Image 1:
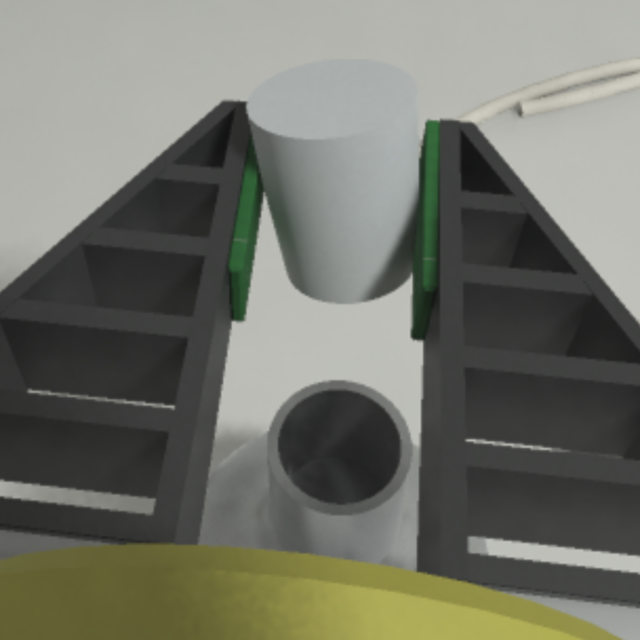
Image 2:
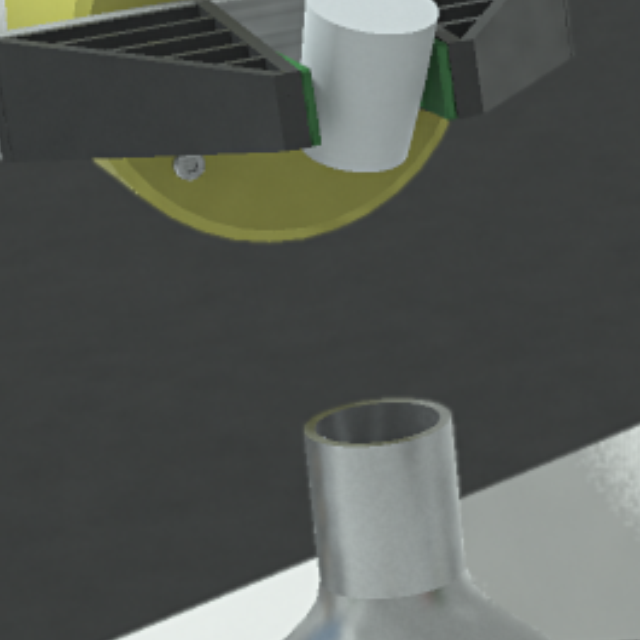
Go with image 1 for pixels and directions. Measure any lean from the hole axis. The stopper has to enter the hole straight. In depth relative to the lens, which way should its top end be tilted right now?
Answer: Toward the lens
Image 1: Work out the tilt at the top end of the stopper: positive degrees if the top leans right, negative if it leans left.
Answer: -8.1°
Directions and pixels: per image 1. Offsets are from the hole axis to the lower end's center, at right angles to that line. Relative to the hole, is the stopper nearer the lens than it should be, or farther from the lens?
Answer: Farther
